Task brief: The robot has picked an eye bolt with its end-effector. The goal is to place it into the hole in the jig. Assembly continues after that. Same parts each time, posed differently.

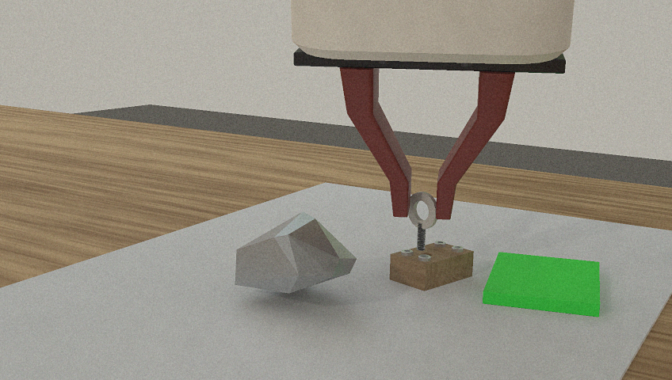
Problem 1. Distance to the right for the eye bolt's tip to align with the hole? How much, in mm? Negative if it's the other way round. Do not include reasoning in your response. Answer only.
3.0
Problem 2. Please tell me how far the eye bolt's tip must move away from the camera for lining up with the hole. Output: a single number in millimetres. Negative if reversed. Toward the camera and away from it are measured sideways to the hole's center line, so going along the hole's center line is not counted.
0.4
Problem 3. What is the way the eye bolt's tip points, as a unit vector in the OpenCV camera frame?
[-0.02, 0.98, 0.21]
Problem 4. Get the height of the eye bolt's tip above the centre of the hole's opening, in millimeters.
2.1

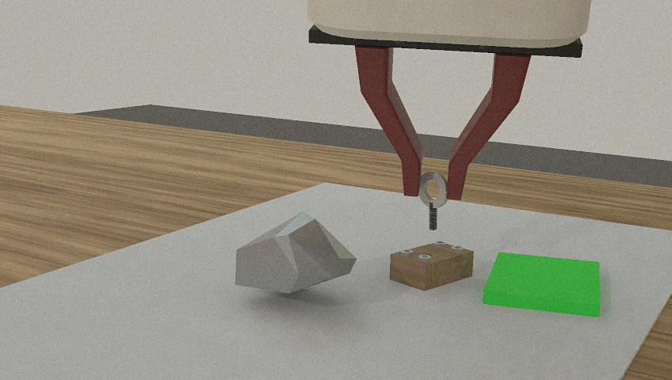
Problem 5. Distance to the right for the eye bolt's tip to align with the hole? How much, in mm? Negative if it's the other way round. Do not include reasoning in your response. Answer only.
-2.2
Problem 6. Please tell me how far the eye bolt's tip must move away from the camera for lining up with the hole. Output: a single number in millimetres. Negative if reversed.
-2.9
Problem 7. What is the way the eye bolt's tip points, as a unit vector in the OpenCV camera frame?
[0.02, 0.98, 0.19]
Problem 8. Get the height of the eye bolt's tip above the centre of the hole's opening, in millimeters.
11.4

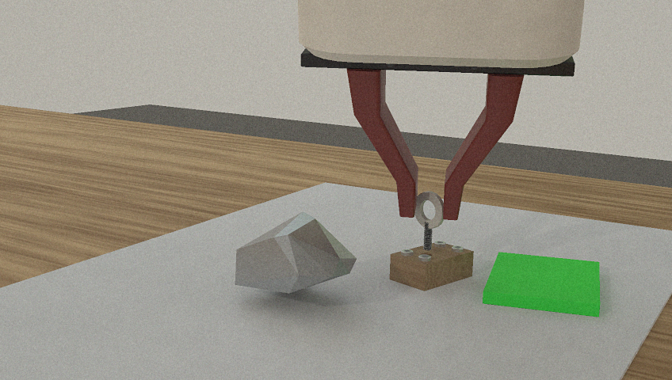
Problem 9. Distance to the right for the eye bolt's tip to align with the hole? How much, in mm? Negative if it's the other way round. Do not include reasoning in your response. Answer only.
0.0
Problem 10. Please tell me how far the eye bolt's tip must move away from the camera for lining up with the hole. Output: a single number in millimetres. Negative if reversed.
0.0
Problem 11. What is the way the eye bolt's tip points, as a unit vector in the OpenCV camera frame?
[-0.02, 0.98, 0.21]
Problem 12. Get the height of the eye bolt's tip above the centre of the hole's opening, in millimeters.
2.4

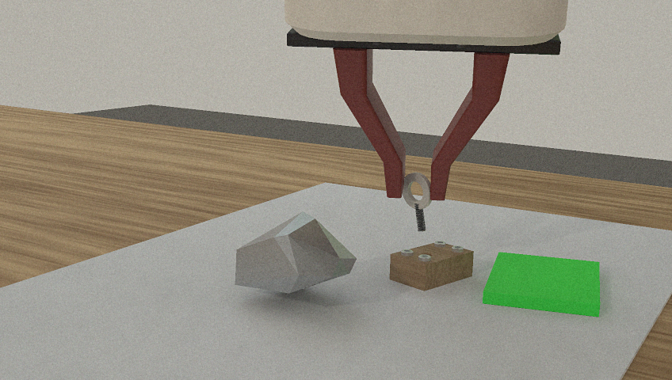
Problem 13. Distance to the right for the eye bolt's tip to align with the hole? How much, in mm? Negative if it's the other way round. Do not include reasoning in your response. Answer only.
2.9
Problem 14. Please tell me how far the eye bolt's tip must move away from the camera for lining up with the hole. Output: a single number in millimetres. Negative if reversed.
-0.2
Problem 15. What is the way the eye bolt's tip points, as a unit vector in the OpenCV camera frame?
[0.14, 0.98, 0.16]
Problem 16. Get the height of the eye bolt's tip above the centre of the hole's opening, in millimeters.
11.2

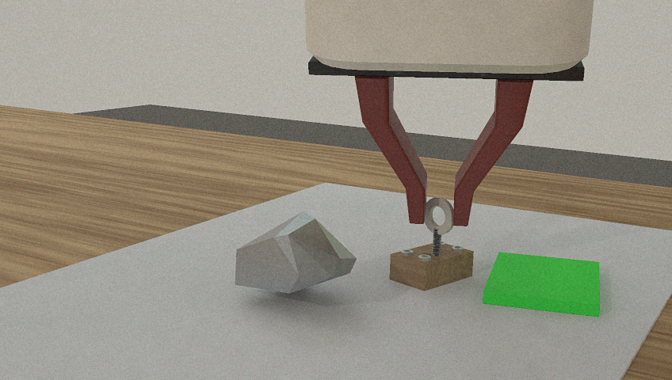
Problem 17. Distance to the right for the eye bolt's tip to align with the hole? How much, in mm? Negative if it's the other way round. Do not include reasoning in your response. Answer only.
-4.1
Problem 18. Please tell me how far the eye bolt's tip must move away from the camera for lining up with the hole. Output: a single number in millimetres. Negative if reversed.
1.6
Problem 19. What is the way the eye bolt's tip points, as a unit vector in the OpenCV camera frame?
[-0.04, 0.98, 0.20]
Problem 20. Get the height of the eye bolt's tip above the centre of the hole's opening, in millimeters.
0.2

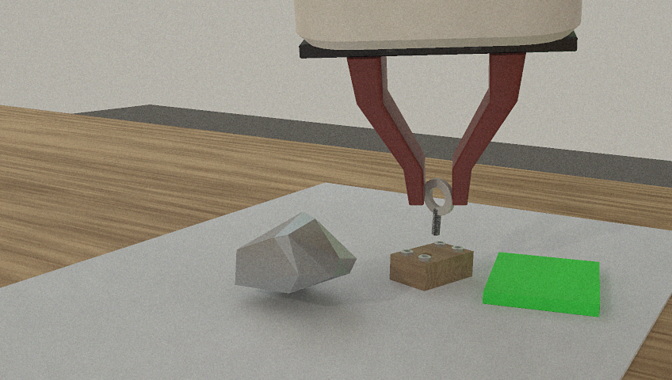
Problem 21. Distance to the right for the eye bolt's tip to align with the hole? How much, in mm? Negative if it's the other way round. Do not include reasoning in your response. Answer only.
-3.4
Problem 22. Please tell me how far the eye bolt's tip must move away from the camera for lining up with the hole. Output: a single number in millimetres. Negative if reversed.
0.2
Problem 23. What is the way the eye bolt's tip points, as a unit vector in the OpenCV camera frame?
[-0.03, 0.92, 0.39]
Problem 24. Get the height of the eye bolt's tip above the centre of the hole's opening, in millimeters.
10.0

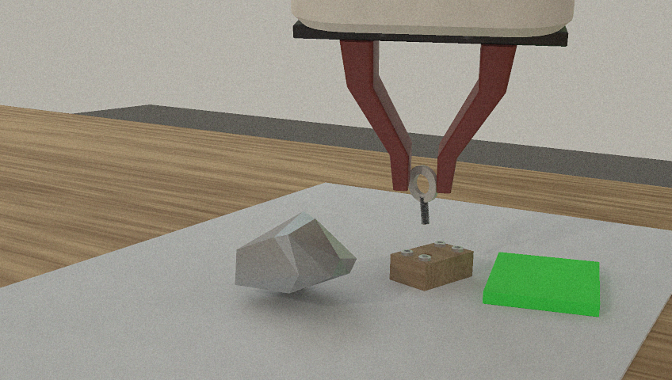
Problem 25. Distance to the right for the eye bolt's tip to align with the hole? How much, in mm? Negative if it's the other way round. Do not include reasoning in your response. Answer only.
1.4
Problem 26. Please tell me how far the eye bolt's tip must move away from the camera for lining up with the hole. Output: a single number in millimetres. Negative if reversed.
-0.5
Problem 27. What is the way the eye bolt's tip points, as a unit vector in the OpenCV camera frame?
[0.08, 0.98, 0.20]
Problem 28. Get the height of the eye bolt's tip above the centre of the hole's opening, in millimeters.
14.6

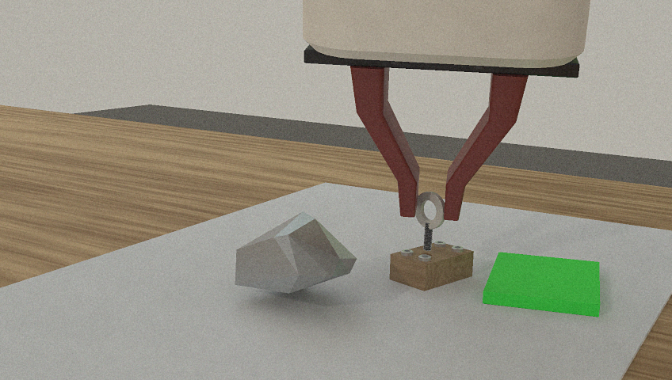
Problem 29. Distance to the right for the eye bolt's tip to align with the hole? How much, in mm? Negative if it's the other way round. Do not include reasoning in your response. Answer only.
0.0
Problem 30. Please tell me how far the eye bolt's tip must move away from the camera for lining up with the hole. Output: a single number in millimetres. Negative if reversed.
2.4
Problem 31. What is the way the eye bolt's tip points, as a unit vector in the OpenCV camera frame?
[-0.04, 0.98, 0.20]
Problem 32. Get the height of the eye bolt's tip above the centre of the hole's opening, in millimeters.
2.8
